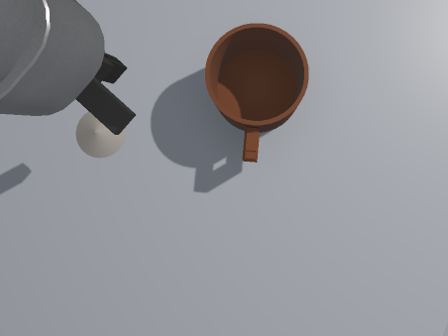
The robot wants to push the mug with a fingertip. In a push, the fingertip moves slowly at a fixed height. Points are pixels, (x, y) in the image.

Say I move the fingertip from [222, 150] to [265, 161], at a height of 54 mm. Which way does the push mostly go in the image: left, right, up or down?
right

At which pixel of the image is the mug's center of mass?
[256, 90]

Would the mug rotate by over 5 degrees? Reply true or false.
true
